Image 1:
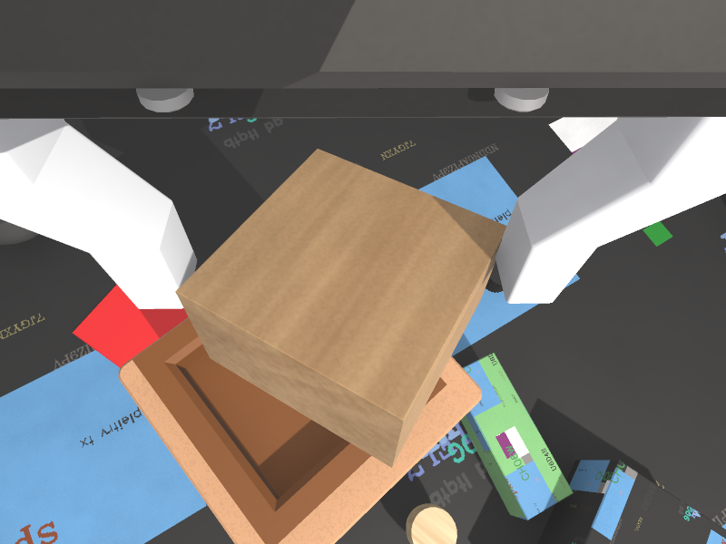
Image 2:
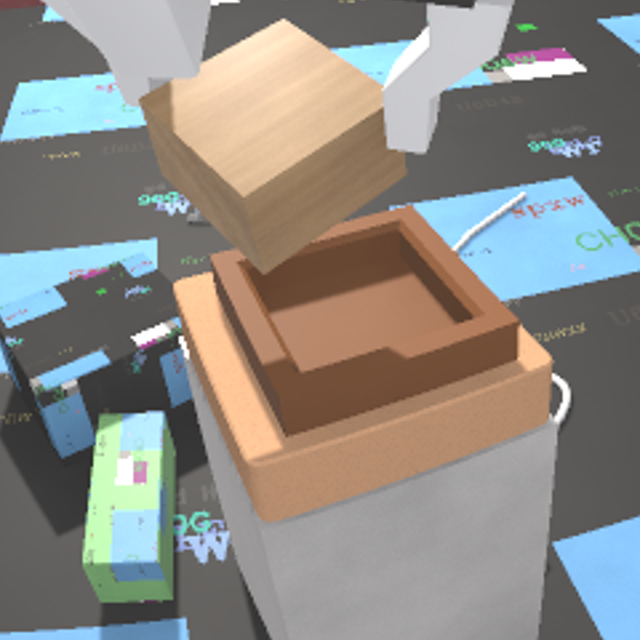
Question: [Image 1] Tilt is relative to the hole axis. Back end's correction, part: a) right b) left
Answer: a

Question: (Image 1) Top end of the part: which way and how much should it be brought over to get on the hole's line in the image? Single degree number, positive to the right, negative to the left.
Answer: 3°

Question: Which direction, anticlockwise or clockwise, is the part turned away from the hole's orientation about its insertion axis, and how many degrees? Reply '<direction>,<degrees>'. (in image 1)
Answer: anticlockwise,18

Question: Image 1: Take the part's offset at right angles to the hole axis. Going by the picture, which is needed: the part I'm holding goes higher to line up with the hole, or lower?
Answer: lower

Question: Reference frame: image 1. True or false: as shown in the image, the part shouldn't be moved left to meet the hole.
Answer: False

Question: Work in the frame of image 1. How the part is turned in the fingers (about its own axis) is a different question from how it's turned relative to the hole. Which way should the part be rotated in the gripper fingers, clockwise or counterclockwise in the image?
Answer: Counterclockwise

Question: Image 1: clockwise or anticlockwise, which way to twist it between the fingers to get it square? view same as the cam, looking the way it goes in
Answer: anticlockwise

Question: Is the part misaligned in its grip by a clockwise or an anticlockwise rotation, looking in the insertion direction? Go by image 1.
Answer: Clockwise

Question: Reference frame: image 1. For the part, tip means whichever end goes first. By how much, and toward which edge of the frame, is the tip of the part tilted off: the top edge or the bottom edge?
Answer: 15° toward the bottom edge
